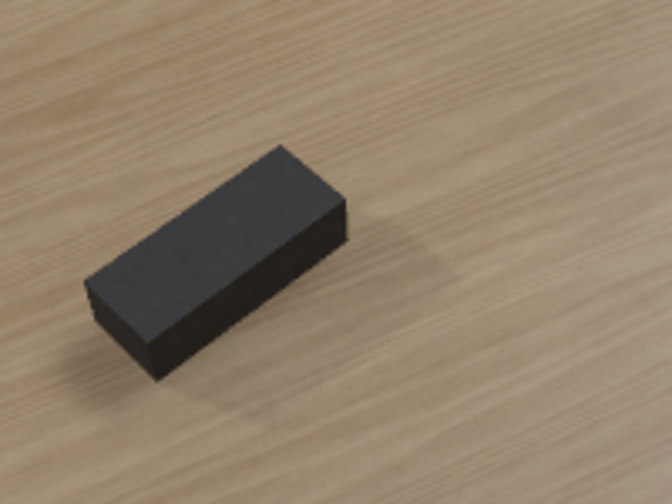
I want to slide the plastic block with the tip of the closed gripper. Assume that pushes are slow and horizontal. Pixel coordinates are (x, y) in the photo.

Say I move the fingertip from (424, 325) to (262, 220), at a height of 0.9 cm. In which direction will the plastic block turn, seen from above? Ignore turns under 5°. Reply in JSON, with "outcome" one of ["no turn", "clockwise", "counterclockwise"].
{"outcome": "counterclockwise"}
